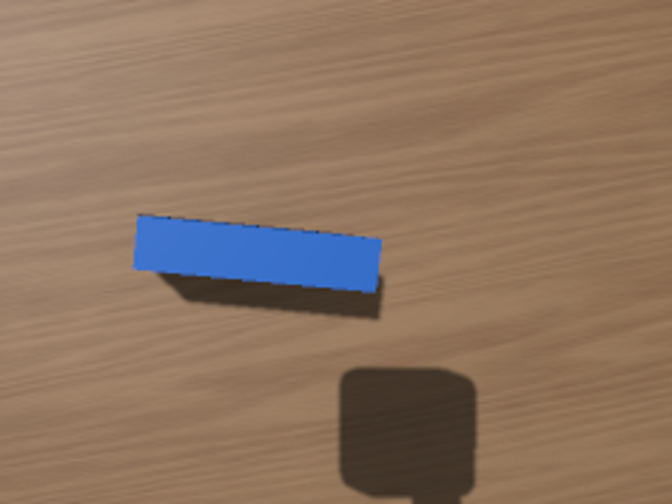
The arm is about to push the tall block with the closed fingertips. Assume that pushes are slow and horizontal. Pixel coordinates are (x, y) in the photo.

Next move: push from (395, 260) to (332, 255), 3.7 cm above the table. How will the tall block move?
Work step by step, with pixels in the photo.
In the photo, it goes mostly left.
The center of mass is at (241, 247).
The push's line passes through the center of mass.
Pushing left, through the center of mass, slides it with almost no turn.
Answer: It slides along with almost no turn.
